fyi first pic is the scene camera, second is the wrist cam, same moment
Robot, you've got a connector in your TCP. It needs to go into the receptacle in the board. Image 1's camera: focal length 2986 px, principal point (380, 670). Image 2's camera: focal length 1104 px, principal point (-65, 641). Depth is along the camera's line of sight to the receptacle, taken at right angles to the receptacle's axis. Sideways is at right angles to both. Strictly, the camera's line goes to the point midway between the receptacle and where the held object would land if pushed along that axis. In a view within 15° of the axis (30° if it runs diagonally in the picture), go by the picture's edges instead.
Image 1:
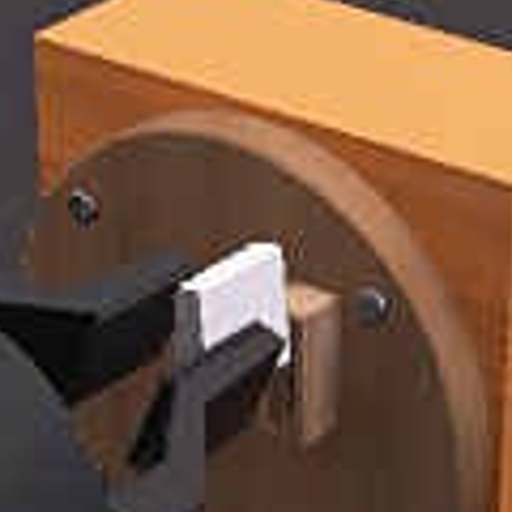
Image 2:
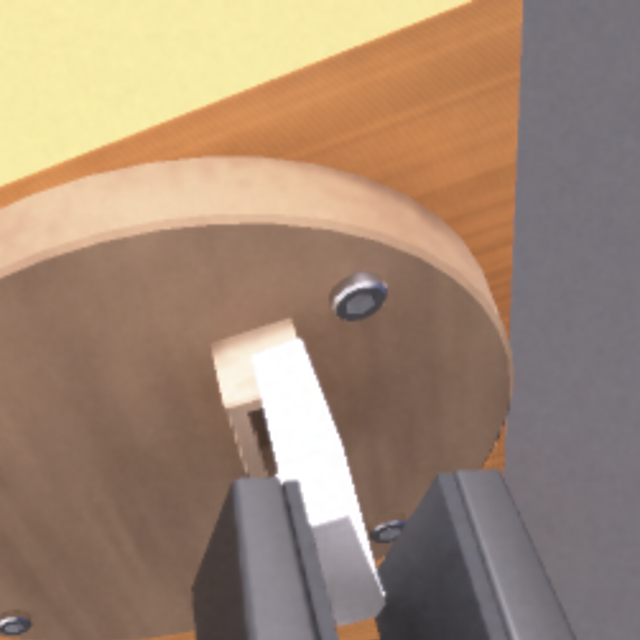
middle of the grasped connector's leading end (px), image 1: (275, 300)
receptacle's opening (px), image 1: (281, 375)
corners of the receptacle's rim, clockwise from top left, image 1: (269, 318), (294, 326), (293, 431), (269, 422)
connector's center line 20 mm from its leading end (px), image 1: (202, 343)
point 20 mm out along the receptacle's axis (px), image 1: (211, 420)
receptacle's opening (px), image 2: (281, 452)
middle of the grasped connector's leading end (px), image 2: (299, 401)
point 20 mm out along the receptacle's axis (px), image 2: (314, 586)
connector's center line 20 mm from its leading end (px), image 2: (337, 551)
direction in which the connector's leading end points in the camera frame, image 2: [-0.04, -0.88, 0.48]
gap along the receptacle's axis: 6.4 mm
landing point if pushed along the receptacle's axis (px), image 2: (287, 357)
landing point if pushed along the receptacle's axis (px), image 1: (297, 287)
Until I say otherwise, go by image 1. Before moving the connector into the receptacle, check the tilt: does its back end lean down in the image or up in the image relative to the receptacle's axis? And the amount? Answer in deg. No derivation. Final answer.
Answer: up, 1 degree
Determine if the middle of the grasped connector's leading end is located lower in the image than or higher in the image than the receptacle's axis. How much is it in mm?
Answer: higher, 11.4 mm
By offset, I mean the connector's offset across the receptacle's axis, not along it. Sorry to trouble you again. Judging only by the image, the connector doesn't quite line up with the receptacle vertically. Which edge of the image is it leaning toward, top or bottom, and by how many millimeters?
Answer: Top, 11.4 mm
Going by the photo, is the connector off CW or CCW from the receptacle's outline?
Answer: It's off 6° CCW.
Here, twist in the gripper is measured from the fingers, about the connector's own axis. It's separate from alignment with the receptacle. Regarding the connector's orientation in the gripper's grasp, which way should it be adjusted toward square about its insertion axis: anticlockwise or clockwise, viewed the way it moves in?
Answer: Clockwise
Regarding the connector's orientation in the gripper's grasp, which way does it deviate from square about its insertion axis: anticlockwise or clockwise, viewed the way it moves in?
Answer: Anticlockwise
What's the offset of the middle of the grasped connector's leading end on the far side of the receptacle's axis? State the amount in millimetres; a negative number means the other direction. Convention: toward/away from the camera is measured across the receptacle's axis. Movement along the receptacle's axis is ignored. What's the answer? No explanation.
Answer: -14.6
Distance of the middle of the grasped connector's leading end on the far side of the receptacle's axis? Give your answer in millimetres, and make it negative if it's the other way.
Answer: -14.6
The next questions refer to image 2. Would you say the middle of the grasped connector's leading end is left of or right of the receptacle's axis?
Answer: right
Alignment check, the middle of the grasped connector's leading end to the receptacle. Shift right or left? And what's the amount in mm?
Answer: left, 3.4 mm
